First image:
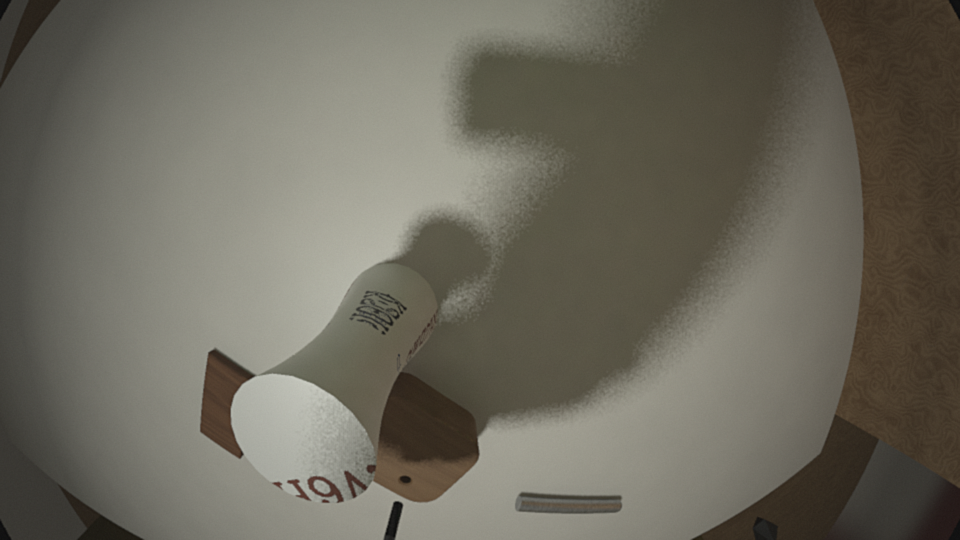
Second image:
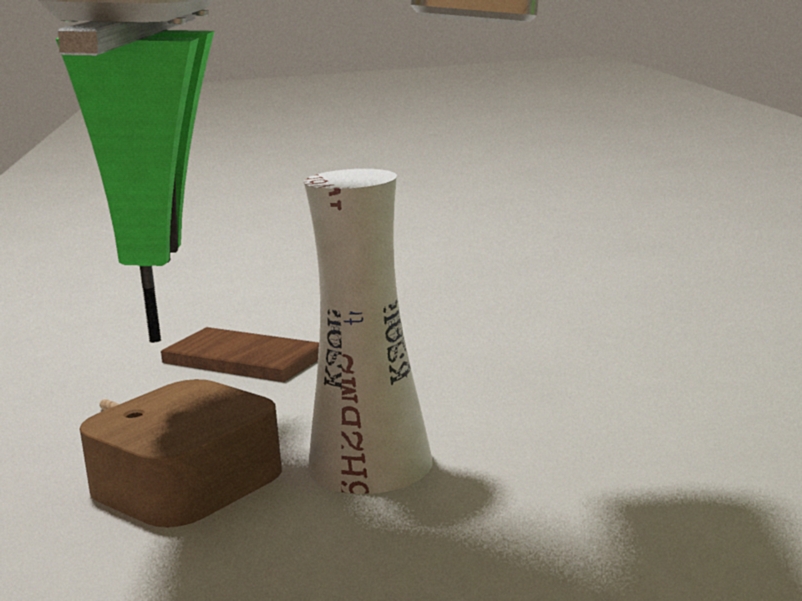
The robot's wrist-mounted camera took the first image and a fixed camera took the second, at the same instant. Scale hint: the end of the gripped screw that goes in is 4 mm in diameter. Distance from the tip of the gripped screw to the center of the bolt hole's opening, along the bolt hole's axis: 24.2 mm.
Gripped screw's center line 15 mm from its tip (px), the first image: [390, 533]
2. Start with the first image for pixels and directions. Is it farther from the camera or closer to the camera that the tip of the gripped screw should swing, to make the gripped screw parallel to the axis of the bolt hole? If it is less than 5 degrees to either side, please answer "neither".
neither
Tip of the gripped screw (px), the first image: [398, 504]
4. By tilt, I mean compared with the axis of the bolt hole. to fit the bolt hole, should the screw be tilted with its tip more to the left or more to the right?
left
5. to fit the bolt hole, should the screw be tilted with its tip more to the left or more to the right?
left
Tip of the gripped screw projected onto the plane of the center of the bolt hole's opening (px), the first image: [405, 464]
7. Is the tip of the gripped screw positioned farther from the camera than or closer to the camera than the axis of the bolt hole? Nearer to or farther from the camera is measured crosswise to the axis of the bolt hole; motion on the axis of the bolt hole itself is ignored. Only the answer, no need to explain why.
Closer
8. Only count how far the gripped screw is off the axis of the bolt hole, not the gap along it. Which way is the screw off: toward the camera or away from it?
Toward the camera, 10.0 mm.
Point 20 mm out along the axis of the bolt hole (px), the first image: [400, 512]
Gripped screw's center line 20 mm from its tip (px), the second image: [147, 278]
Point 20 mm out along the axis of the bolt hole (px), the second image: [125, 354]
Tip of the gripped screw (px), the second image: [155, 341]
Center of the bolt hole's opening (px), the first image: [405, 480]
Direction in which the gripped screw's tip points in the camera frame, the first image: [-0.01, -0.15, 0.99]
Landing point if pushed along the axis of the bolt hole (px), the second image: [164, 413]
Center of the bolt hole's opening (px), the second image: [134, 413]
